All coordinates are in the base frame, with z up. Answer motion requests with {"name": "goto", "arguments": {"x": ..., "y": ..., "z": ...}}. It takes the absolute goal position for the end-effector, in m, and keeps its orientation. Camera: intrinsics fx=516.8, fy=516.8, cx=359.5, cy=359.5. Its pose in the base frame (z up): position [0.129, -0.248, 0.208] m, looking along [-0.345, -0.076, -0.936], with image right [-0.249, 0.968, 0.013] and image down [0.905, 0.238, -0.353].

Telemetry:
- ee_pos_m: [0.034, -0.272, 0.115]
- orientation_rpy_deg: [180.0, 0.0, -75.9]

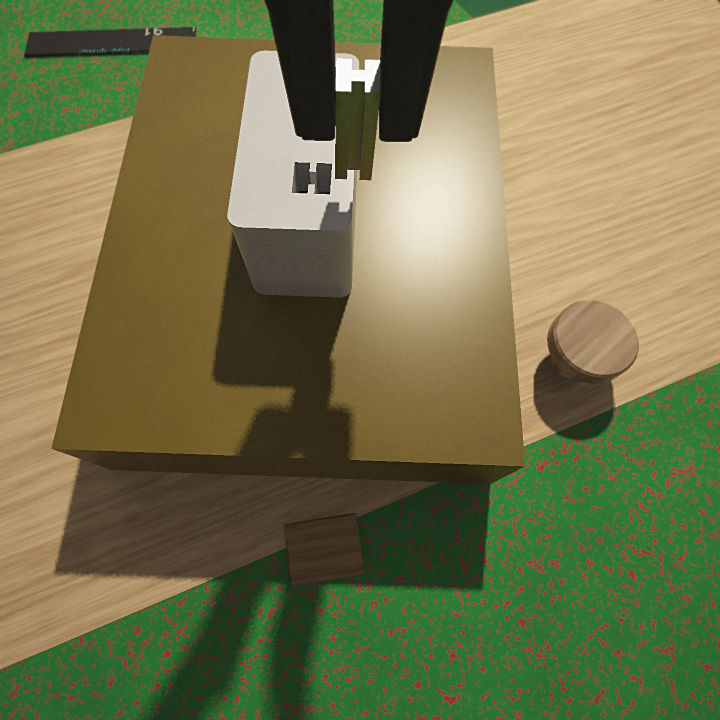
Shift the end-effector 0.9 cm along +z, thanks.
{"name": "goto", "arguments": {"x": 0.034, "y": -0.272, "z": 0.124}}
